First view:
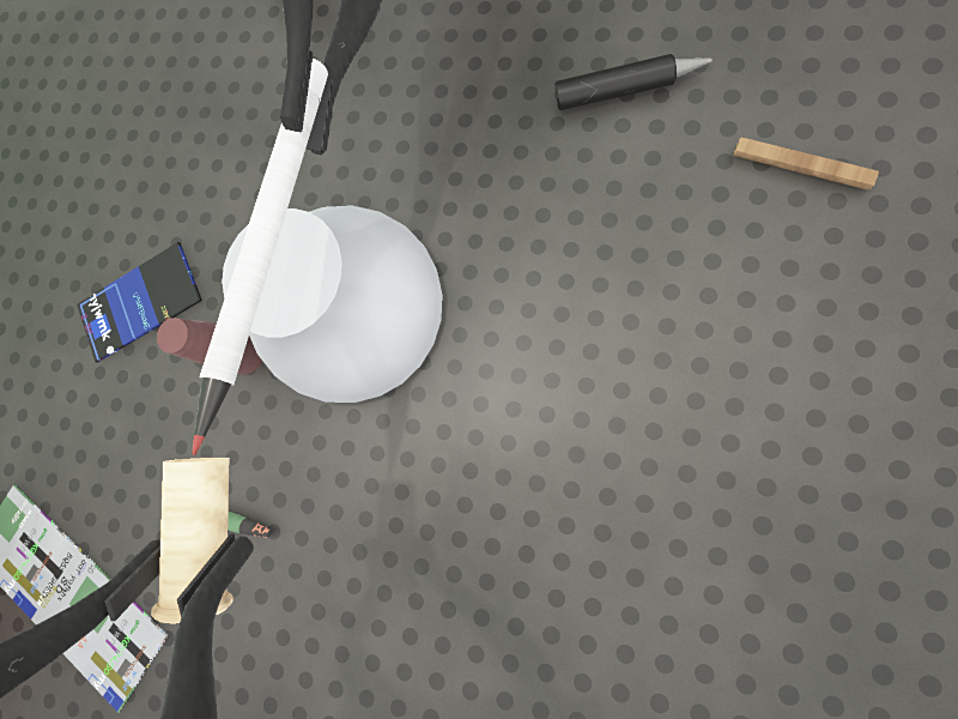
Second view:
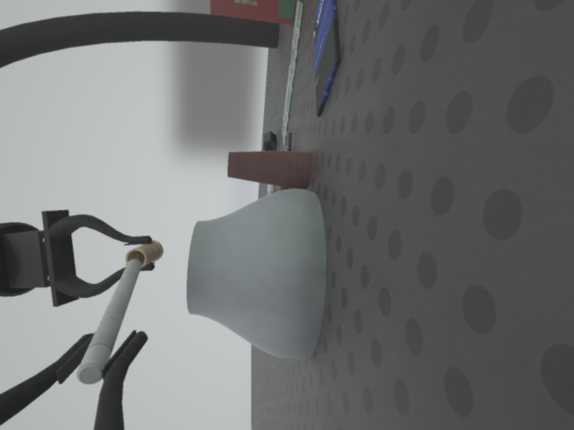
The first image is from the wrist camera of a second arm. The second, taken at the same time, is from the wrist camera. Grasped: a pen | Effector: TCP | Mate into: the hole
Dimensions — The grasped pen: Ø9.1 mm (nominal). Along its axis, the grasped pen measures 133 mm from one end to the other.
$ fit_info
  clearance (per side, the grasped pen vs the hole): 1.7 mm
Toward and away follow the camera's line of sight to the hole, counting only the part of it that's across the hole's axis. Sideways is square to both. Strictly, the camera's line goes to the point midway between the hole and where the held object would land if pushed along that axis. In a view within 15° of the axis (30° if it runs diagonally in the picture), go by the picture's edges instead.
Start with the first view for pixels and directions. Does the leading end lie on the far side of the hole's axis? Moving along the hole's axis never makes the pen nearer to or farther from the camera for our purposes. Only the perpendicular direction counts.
Yes

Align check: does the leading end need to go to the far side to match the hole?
No

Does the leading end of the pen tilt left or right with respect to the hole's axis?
Left

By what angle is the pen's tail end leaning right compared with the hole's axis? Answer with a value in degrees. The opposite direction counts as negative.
15

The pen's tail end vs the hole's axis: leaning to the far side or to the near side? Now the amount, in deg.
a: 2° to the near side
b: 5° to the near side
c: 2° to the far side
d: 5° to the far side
d

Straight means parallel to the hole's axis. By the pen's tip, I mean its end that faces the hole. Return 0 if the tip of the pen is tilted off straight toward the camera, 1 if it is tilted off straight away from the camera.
0
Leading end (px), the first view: [193, 454]
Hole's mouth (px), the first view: [196, 459]
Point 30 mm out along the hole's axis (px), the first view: [199, 347]
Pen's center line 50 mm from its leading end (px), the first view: [246, 287]
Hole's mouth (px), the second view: [136, 258]
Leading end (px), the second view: [138, 255]
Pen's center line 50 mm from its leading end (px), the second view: [127, 282]
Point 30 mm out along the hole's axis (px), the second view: [118, 267]
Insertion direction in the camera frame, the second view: [-0.09, -0.05, 0.99]
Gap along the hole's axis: 1.2 mm
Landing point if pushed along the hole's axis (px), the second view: [139, 255]
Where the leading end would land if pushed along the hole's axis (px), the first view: [193, 459]

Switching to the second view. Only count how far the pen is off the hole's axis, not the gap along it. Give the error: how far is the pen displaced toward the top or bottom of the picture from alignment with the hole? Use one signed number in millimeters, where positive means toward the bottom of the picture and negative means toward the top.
-1.4 mm

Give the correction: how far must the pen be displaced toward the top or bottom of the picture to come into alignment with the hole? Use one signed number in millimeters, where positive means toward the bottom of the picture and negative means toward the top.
+1.4 mm
